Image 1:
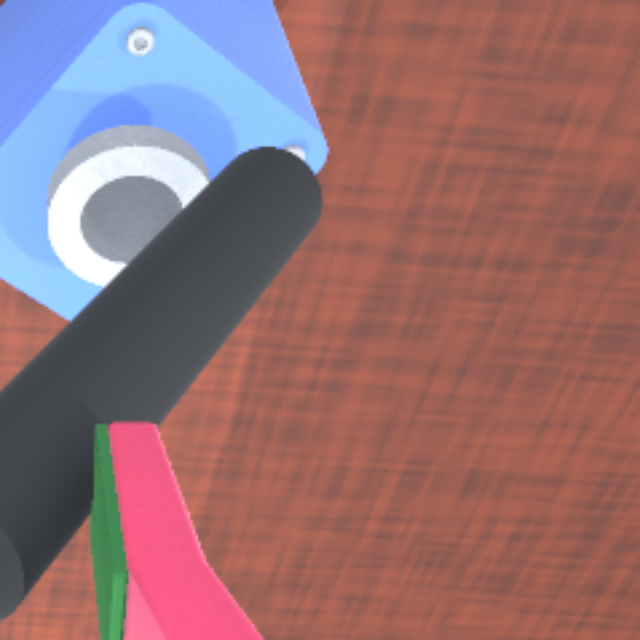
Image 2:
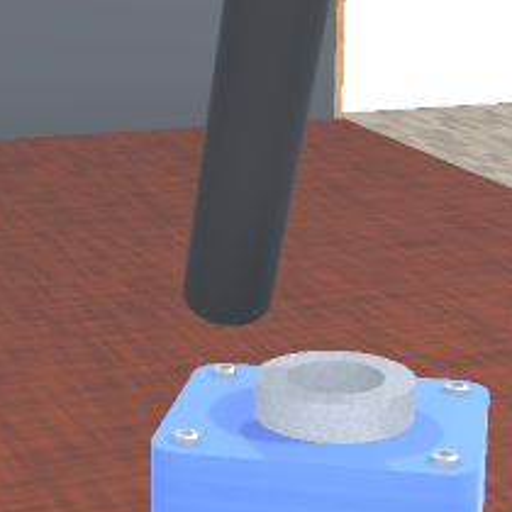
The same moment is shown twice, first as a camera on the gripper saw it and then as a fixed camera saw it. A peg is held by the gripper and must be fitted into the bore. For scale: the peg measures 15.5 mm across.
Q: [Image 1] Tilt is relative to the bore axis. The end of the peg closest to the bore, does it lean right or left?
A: It leans right.
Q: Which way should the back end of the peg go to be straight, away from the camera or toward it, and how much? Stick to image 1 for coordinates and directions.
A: Away from the camera, 16.3 degrees.
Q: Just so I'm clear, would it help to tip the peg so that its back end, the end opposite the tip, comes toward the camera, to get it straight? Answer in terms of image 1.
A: No
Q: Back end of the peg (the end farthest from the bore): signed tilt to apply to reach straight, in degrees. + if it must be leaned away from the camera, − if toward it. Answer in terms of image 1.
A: 16.3°
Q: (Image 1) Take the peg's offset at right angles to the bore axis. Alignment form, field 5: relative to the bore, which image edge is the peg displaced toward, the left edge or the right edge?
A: Right edge
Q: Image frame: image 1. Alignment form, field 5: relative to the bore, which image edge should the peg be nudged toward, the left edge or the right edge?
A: Left edge
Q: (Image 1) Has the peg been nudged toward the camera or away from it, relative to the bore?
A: Toward it
